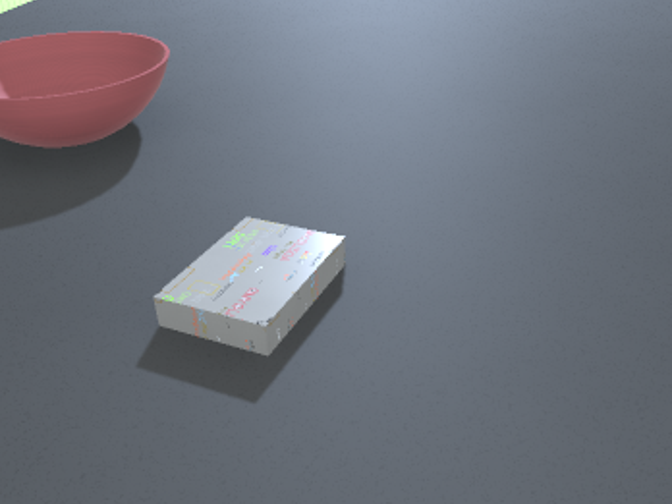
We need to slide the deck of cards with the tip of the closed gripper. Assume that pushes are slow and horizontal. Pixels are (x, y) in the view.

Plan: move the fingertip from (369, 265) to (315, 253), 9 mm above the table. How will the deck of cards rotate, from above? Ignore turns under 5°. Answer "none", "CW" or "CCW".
CCW
